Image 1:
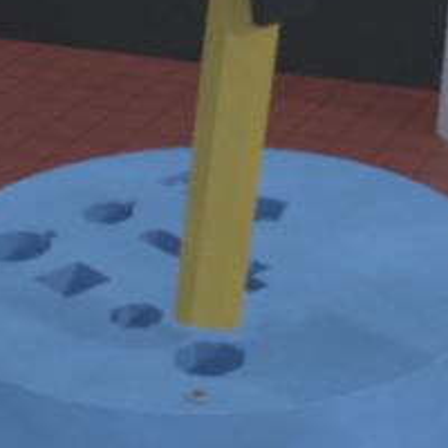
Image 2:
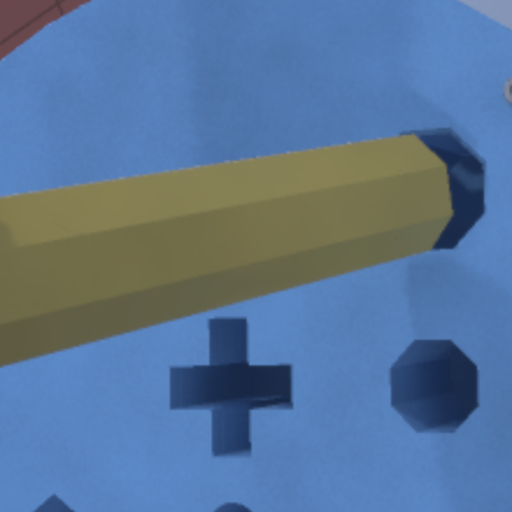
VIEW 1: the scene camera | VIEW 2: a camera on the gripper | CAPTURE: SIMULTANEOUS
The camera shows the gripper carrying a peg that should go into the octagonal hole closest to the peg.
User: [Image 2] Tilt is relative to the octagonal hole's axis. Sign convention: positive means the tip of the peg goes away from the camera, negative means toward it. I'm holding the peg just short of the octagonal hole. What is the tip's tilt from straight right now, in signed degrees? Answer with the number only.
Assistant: -15.8
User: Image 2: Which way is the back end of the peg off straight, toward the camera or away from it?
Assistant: Away from the camera, by 15.8°.
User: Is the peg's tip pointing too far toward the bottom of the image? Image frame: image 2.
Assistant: No
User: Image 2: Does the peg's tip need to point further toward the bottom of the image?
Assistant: Yes
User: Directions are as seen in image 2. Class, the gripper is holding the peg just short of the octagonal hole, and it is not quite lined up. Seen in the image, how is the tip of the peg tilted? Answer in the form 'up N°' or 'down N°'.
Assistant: up 15.0°
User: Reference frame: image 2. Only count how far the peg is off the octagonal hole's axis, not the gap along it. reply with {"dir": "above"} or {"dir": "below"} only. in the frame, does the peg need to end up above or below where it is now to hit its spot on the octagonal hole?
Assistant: {"dir": "above"}
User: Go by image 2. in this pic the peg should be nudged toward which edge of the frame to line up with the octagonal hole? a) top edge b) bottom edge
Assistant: a
